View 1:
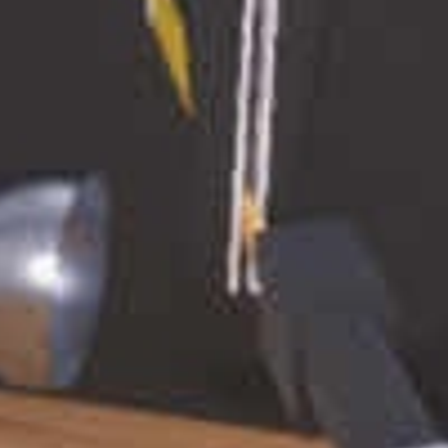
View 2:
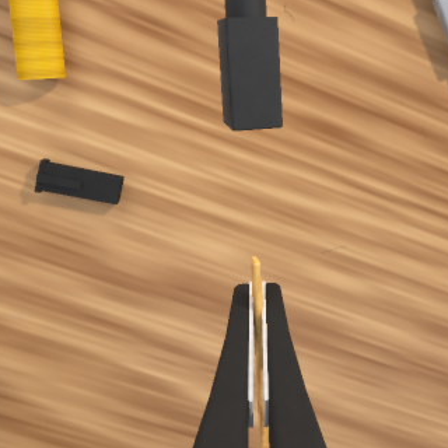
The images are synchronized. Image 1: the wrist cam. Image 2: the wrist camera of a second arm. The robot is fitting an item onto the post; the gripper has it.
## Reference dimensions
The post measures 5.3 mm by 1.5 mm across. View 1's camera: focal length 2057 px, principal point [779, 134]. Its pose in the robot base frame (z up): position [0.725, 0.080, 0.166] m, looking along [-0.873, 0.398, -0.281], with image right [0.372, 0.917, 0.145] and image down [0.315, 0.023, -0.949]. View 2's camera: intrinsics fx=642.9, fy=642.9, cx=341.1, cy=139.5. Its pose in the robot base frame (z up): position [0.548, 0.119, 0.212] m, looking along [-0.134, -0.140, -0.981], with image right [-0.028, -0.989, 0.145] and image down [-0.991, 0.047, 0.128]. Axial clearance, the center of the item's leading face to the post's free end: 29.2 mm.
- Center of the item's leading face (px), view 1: [305, 285]
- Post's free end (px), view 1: [262, 249]
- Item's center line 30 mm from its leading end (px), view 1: [368, 410]
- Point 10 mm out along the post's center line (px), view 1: [276, 282]
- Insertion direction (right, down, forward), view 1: [-0.37, -0.31, 0.87]
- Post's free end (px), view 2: [255, 259]
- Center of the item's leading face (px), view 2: [252, 125]
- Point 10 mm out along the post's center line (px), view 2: [252, 213]
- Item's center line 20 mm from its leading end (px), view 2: [246, 19]
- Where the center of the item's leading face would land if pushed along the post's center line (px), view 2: [258, 271]
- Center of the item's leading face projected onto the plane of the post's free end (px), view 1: [261, 186]

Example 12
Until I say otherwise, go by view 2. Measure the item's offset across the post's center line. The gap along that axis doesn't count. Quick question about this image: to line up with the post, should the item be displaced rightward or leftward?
It should be displaced leftward.

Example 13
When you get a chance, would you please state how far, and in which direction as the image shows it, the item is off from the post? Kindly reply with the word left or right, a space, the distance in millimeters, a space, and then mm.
right 1 mm

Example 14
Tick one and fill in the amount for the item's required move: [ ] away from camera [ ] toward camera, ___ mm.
Away from camera, 8 mm

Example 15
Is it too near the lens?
Yes
